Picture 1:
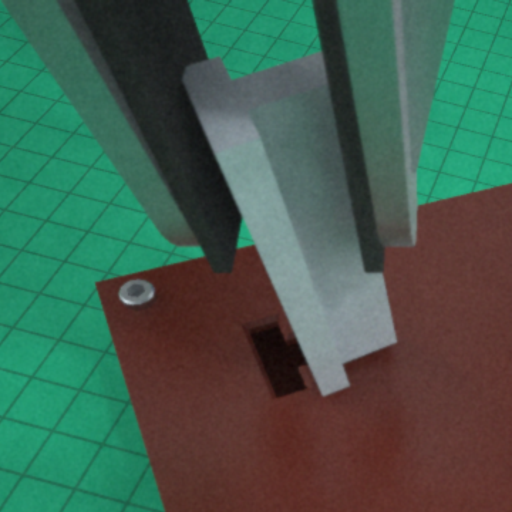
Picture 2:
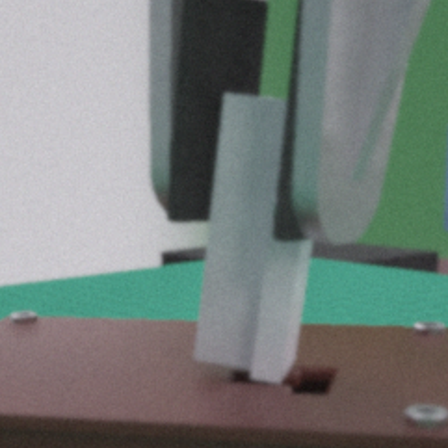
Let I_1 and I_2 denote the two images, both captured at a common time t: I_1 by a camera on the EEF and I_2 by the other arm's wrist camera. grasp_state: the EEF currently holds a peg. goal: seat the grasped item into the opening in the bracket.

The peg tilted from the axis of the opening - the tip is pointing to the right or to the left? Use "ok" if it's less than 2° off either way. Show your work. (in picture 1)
Tip at [349, 346]
30 mm back along its center line: [288, 159]
If it were straight, that would be at [329, 153]
The difference has a component of 41.2 px to the left
At about 9.67 px/mm, that's 41.2 / 9.67 = 4.3 mm
Its top leans asin(4.3 / 30) = 8° that way, so its tip points to the right
So: Right
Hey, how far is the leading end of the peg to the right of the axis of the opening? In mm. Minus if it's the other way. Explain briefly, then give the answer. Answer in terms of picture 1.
Tip at [349, 346], opening at [305, 346]
Gap along the axis ≈ 1.3 mm
Pushed straight in, it lands at [350, 351]
Its miss has a component of 43.2 px to the right
Scale that way ≈ 6.61 px/mm
Offset = 43.2 / 6.61 = 6.5 mm
So: 6.5
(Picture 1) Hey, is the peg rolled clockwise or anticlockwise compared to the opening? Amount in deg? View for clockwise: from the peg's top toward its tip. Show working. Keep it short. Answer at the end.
Across its tip, its midline runs from [308, 362] to [390, 330]
Matched to the opening, that would run from [308, 363] to [390, 329]
So it's rolled about 1° clockwise
So: Clockwise, 1°
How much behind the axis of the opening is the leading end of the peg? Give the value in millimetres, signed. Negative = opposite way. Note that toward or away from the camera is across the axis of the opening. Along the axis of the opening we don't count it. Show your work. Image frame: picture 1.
Picture 1: tip at [349, 346], opening at [305, 346]
Picture 2: tip at [242, 363], opening at [279, 378]
Let g be the gap along the axis, d the offset away from picture 1's camera, and s the offset to the right in picture 1
s ≈ 6.5 mm
In picture 1 it looks -0.8 mm out along the axis: 0.66 g + 0.75 d - 0.04 s = -0.8
In picture 2 it looks 2.3 mm out along the axis: 0.97 g - 0.23 d + 0.09 s = 2.3
Solving: g = 1.3 mm, d = -1.9 mm
So: -1.9
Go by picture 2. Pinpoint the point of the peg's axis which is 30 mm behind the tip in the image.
[270, 153]
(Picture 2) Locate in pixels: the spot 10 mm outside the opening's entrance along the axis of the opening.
[279, 309]
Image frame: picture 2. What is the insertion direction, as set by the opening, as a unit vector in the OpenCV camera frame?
[0.03, 0.97, 0.26]
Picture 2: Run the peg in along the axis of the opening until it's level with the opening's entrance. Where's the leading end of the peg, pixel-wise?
[242, 371]
